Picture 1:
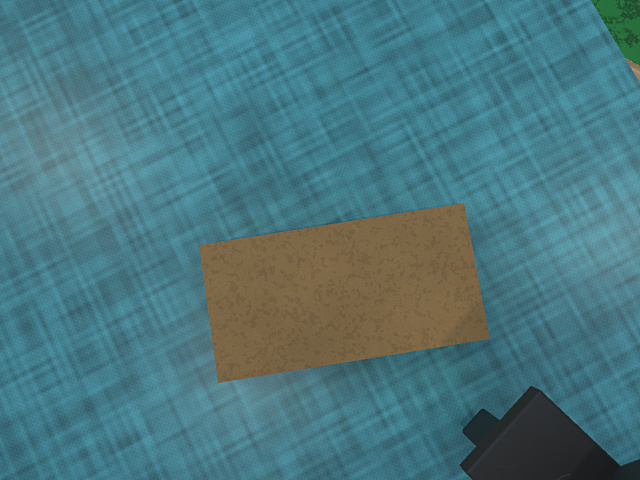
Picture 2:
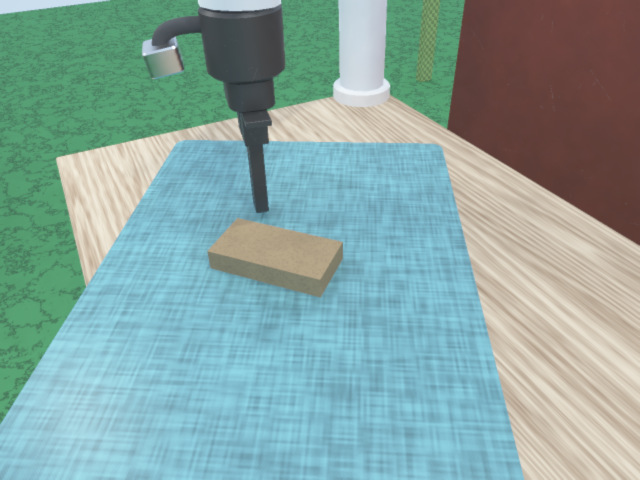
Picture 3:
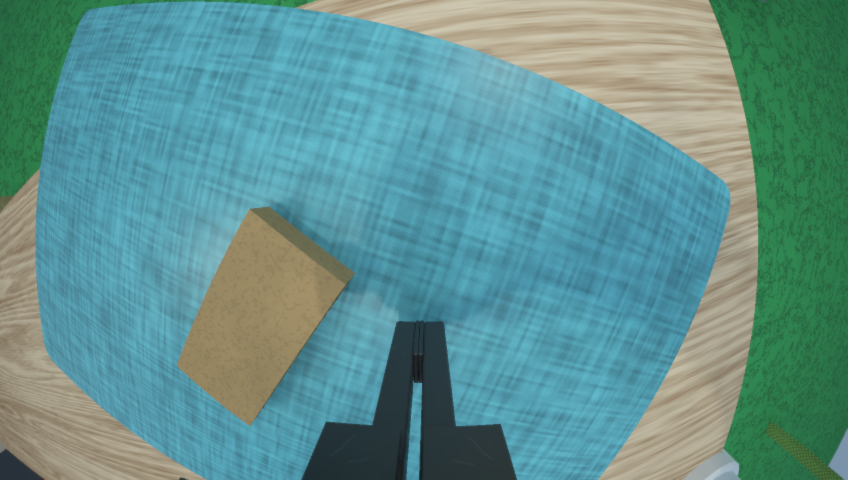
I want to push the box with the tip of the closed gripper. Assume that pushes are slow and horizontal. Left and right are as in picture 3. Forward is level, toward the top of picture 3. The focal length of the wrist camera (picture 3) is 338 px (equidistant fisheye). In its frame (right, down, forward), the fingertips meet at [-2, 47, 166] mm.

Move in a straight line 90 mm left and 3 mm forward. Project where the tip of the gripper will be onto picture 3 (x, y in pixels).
[256, 320]

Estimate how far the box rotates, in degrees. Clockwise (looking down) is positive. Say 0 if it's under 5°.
-21

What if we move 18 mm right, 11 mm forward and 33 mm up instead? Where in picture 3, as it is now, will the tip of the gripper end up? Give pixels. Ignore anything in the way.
[461, 339]

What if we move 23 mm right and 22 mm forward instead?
[466, 291]

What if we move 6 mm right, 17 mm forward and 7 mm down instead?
[431, 297]
